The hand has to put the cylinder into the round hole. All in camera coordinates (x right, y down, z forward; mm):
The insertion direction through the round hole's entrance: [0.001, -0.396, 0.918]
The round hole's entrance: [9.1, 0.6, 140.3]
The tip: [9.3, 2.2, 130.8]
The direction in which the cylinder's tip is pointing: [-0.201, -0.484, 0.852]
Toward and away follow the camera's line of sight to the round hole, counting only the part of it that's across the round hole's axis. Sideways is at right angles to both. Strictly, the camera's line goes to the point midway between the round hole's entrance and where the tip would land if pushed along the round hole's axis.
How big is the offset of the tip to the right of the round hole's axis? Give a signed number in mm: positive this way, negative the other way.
0.6
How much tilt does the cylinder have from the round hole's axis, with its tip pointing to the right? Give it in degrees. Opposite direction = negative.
-11
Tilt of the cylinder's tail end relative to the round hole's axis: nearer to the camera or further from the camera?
further
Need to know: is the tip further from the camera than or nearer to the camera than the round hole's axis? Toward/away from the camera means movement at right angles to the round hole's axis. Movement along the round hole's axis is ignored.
nearer
